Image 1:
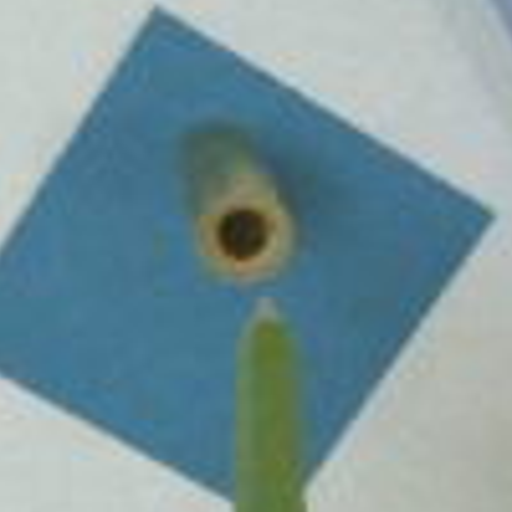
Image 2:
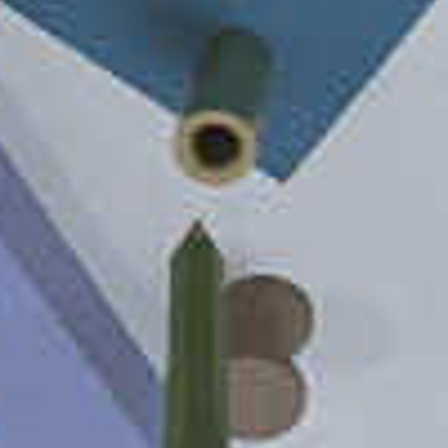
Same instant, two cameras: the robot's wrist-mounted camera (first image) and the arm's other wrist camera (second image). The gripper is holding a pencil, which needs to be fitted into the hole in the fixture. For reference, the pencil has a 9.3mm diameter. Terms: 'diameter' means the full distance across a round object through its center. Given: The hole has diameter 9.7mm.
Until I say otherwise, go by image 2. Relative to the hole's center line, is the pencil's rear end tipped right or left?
right
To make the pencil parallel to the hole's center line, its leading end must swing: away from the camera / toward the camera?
toward
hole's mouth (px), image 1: (243, 237)
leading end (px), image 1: (266, 299)
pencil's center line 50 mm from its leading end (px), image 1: (268, 472)
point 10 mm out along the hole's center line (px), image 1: (250, 257)
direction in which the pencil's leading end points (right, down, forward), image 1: [0.06, -0.30, 0.95]
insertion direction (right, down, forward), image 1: [-0.06, -0.23, 0.97]
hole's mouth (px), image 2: (214, 148)
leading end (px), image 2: (196, 219)
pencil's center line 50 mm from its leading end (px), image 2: (197, 363)
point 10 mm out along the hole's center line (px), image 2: (209, 171)
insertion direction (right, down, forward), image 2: [0.19, -0.36, 0.91]
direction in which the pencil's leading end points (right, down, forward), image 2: [0.06, -0.30, 0.95]
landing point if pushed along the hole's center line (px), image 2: (214, 148)
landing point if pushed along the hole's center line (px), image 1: (244, 237)
